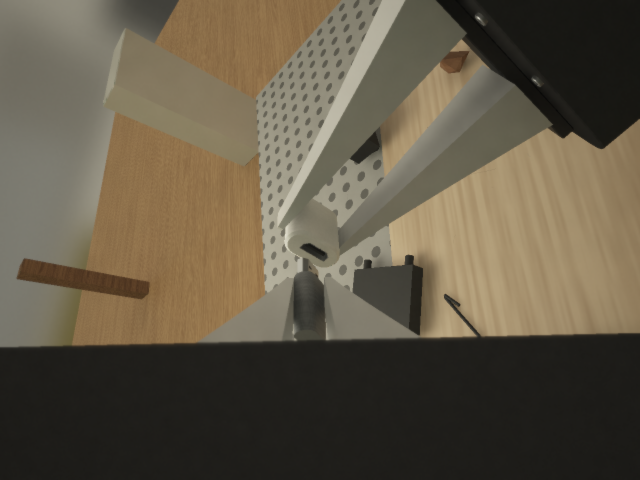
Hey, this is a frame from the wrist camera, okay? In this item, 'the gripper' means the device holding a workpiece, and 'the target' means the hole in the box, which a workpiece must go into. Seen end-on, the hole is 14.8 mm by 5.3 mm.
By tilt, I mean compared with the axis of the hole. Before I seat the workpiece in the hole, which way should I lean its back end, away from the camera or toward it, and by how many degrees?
Toward the camera, by 7 degrees.
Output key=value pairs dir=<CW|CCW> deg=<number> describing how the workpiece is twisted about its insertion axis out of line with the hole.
dir=CW deg=24
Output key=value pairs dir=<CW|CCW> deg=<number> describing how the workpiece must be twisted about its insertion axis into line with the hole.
dir=CCW deg=24
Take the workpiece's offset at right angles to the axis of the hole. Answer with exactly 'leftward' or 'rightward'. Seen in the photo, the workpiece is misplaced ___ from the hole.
leftward
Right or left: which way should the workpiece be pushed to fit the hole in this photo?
It should be pushed to the right.
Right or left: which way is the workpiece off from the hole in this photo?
It's off to the left.
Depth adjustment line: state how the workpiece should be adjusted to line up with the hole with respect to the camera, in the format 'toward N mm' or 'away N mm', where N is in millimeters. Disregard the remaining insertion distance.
away 2.2 mm
